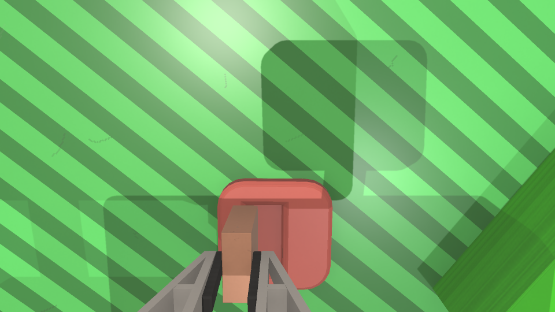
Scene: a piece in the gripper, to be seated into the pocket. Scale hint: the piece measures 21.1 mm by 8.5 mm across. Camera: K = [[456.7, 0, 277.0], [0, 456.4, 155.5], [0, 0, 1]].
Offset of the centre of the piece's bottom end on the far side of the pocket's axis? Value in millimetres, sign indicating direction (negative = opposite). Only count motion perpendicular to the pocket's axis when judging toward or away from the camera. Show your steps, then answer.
Leading end at (245, 234), pocket at (264, 240)
Gap along the axis ≈ 7.4 mm
Pushed straight in, it lands at (247, 227)
Its miss has a component of 11.3 px to the near side
Scale that way ≈ 2.6 px/mm
Offset = 11.3 / 2.6 = 4.3 mm
Answer: -4.3

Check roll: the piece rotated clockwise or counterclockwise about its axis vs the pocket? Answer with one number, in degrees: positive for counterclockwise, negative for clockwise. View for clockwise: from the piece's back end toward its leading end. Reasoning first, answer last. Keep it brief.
Across its leading end, its midline runs from (233, 234) to (257, 234)
Matched to the pocket, that would run from (233, 234) to (257, 235)
So it's rolled about 0°
Answer: 0

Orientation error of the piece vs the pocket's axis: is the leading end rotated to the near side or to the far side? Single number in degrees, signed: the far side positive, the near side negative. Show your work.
Leading end at (245, 234)
20 mm back along its center line: (239, 256)
If it were straight, that would be at (241, 258)
The difference has a component of 1.7 px to the near side
At about 3.08 px/mm, that's 1.7 / 3.08 = 0.6 mm
Its back end leans asin(0.6 / 20) = 2° that way, so its leading end points to the far side
Answer: +2

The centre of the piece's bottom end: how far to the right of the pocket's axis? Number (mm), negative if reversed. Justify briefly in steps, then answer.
Leading end at (245, 234), pocket at (264, 240)
Gap along the axis ≈ 7.4 mm
Pushed straight in, it lands at (247, 227)
Its miss has a component of 19.0 px left
Scale that way ≈ 2.75 px/mm
Offset = 19.0 / 2.75 = 6.9 mm
Answer: -6.9

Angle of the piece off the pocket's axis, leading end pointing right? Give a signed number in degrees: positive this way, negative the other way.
+1

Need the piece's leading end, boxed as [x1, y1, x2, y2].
[233, 205, 258, 263]

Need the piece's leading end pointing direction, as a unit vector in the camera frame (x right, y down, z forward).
[0.02, -0.17, 0.99]

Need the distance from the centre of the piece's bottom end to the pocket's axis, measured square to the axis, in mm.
8.2 mm
